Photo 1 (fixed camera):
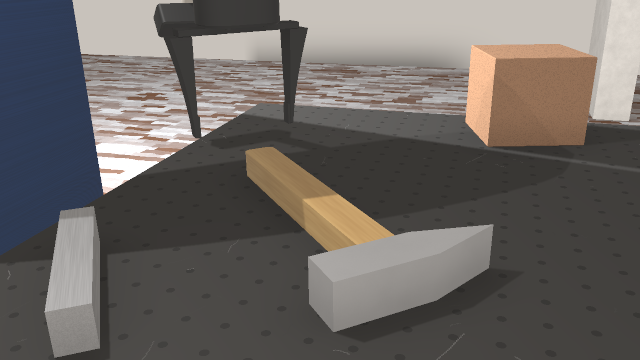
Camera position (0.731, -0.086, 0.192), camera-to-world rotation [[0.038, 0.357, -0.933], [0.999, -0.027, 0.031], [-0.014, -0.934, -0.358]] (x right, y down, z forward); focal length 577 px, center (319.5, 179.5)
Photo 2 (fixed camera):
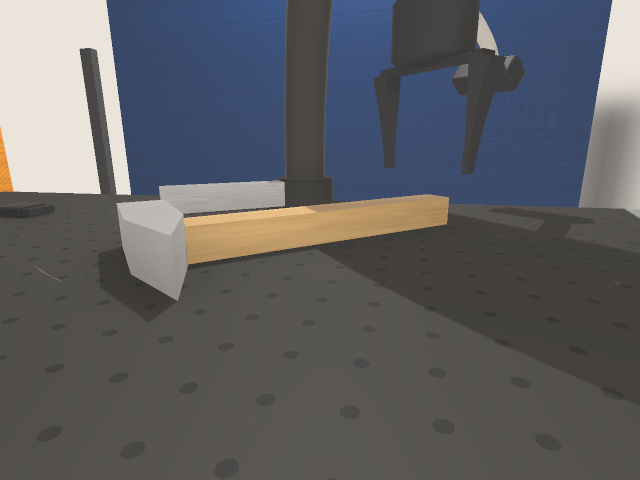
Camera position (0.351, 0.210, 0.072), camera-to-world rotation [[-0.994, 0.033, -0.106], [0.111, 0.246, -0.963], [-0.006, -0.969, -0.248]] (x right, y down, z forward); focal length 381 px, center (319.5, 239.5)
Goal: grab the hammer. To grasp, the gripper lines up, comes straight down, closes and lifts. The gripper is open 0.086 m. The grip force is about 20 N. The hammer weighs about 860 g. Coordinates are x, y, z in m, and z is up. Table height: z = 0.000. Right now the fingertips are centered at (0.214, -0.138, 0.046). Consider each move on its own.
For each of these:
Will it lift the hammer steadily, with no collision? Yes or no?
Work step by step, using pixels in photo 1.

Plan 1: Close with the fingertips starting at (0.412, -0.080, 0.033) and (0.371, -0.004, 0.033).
Open fingertips: (314, 236) and (423, 206)
Their height above the table: 0.033 m
Way in: clear.
Between the pads: nothing. They close 0.009 m short of it.
Answer: No

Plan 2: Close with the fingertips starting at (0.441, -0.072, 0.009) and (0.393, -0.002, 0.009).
Open fingertips: (328, 295) and (431, 251)
Their height above the table: 0.009 m
Way in: a finger hits the hammer at (332, 264).
Answer: No
